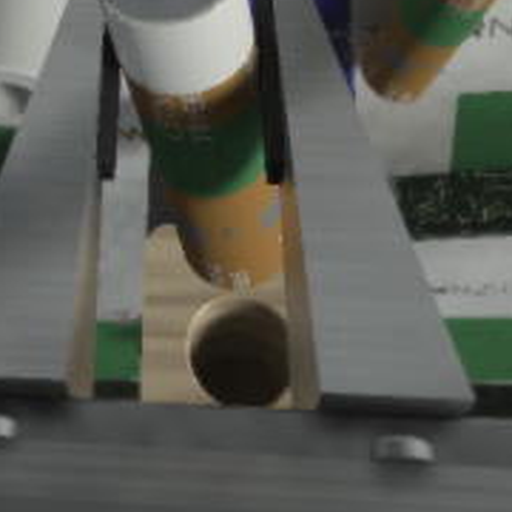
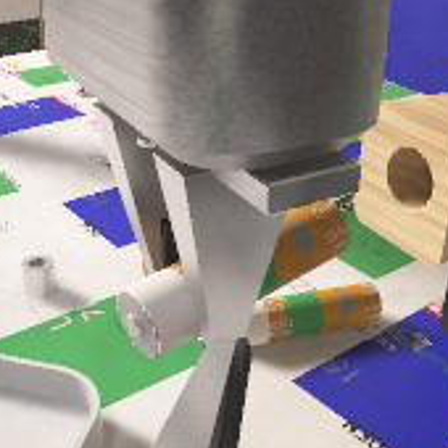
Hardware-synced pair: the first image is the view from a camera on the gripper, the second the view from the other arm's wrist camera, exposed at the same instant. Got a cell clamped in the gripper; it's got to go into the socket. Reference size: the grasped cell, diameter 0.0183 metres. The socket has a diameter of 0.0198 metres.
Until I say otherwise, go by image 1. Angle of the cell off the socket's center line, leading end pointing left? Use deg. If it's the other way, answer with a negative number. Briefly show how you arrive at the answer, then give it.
Leading end at (235, 238)
50 mm back along its center line: (186, 47)
If it were straight, that would be at (249, 79)
The difference has a component of 67.1 px left
At about 7.7 px/mm, that's 67.1 / 7.7 = 8.7 mm
Its rear end leans asin(8.7 / 50) = 10° that way, so its leading end points right
Answer: -10
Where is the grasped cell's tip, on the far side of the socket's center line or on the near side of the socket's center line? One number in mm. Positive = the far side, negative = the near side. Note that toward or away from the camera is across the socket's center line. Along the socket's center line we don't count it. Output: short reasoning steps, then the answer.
Image 1: leading end at (235, 238), socket at (241, 351)
Image 2: leading end at (326, 225), socket at (409, 179)
Let g be the gap along the axis, d the offset away from image 1's camera, and s the offset to the right in image 1
s ≈ -3.0 mm
In image 1 it looks 16.7 mm out along the axis: 0.29 g + 0.96 d + 0.03 s = 16.7
In image 2 it looks 25.8 mm out along the axis: 0.74 g + 0.43 d + 0.52 s = 25.8
Solving: g = 32.5 mm, d = 7.7 mm
Answer: 7.7
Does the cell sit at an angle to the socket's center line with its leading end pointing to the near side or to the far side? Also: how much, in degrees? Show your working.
Leading end at (235, 238)
50 mm back along its center line: (186, 47)
If it were straight, that would be at (249, 79)
The difference has a component of 26.8 px to the far side
At about 6.51 px/mm, that's 26.8 / 6.51 = 4.1 mm
Its rear end leans asin(4.1 / 50) = 5° that way, so its leading end points to the near side
Answer: near side, 5 deg
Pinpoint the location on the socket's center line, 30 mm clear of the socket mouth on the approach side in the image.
(248, 292)
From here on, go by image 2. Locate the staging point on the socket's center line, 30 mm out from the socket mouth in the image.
(333, 196)
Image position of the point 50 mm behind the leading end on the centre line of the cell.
(186, 299)
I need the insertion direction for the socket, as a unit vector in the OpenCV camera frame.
[0.80, -0.23, 0.55]
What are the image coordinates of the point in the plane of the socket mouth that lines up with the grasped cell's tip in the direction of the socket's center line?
(409, 204)
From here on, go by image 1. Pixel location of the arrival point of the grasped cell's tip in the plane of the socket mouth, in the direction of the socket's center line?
(229, 306)
